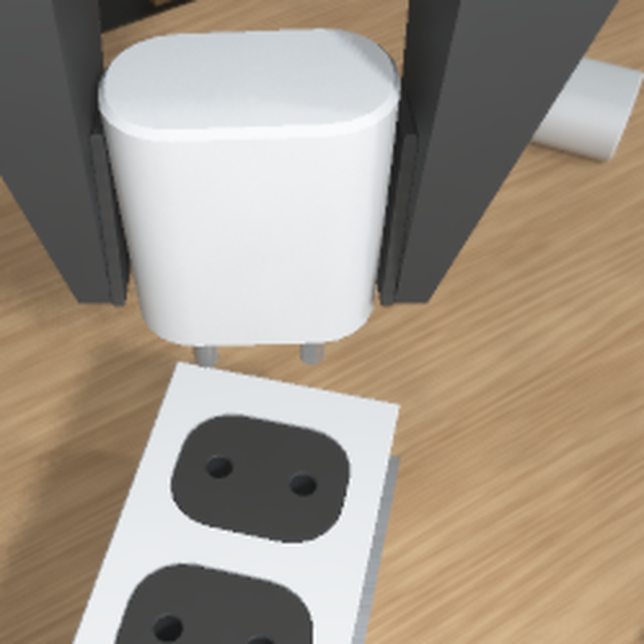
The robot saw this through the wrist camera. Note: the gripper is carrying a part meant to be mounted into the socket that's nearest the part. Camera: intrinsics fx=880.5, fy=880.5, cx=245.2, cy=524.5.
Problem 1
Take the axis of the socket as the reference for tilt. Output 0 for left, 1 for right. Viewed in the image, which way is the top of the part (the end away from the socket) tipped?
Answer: 0
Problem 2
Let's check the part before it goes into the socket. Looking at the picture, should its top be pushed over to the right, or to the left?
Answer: Right
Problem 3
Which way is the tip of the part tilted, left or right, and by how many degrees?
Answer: Right, 2 degrees
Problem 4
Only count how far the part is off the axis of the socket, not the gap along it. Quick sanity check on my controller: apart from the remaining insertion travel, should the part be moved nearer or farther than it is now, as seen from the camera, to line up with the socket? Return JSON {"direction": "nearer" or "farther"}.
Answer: {"direction": "farther"}
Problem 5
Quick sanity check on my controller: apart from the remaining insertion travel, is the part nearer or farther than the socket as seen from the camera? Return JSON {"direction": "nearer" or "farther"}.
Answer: {"direction": "nearer"}
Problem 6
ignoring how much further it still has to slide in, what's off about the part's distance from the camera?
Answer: it's too close
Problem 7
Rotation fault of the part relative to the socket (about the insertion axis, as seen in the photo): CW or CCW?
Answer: CCW
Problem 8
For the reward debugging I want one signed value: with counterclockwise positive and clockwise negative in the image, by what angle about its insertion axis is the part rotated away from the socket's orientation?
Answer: 14°
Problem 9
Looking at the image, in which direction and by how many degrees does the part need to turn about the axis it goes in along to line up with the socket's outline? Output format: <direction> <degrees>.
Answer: clockwise 14
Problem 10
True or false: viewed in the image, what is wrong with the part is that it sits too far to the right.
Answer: False
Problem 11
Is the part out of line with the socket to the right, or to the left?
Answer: left
